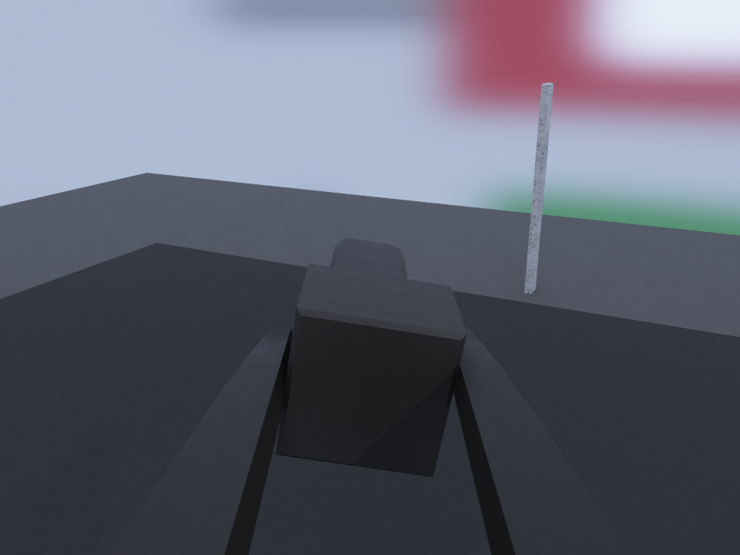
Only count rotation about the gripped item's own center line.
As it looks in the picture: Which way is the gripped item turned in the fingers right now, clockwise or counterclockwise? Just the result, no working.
Clockwise
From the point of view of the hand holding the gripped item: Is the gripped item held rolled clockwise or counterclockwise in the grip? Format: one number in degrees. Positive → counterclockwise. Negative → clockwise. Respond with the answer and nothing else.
-10
